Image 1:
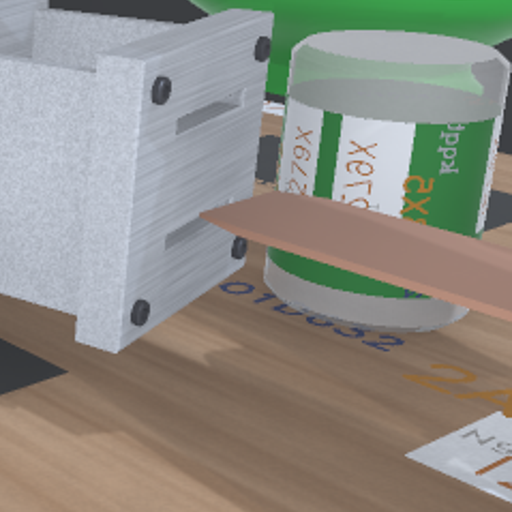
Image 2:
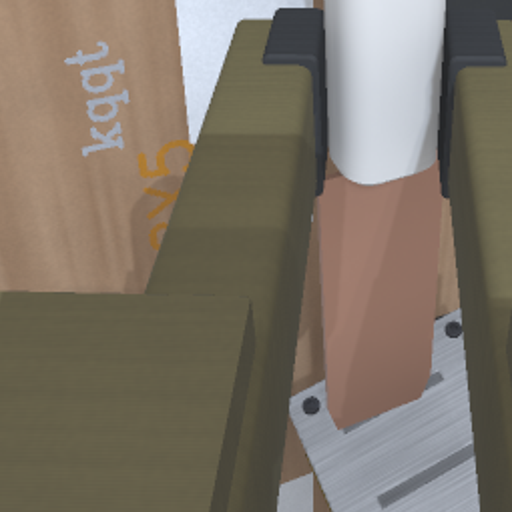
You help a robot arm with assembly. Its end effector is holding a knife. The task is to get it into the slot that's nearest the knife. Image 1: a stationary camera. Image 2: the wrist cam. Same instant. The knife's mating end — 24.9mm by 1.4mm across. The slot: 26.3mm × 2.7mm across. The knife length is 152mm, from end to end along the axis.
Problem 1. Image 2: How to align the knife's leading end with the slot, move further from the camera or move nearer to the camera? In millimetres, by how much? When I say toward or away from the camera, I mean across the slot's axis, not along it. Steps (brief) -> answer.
Image 2: leading end at (379, 412), slot at (392, 400)
Image 1: leading end at (238, 203), slot at (200, 224)
Let g be the gap along the axis, d the offset away from image 2's camera, and s the offset to the right in image 2
s ≈ -3.8 mm
In image 2 it looks -1.5 mm out along the axis: 0.53 g + 0.85 d + 0.01 s = -1.5
In image 1 it looks 4.9 mm out along the axis: 0.94 g + 0.06 d - 0.34 s = 4.9
Solving: g = 4.1 mm, d = -4.3 mm
=> further, 4.3 mm

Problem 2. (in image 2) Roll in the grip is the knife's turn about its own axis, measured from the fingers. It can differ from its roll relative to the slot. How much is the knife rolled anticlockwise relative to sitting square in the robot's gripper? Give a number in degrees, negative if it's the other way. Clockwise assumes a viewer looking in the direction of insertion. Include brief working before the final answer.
Across its leading end, its midline runs from (338, 428) to (419, 397)
Square in the fingers, that would run from (334, 411) to (424, 414)
So it's rolled about 26° anticlockwise
=> +26

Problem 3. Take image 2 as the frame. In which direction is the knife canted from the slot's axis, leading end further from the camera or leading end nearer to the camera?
nearer

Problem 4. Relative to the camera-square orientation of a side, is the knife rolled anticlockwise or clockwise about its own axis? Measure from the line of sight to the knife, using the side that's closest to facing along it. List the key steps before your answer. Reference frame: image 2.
Across its leading end, its midline runs from (338, 428) to (419, 397)
Square to the camera, that would run from (334, 411) to (424, 414)
So it's rolled about 26° anticlockwise
=> anticlockwise
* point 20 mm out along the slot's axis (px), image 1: (326, 253)
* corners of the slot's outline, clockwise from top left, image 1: (166, 237), (232, 198), (230, 213), (165, 253)
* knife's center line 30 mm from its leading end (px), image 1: (420, 256)
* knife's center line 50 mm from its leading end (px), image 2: (381, 251)
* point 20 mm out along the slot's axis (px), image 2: (376, 351)
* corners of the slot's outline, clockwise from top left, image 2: (340, 423), (438, 370), (443, 378), (345, 432)
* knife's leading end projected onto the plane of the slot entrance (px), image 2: (382, 422)
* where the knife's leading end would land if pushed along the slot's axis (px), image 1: (213, 198)

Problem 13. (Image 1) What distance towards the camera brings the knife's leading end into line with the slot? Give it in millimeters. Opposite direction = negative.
+3.0

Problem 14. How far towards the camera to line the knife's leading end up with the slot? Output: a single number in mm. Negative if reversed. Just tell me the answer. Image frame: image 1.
+3.0
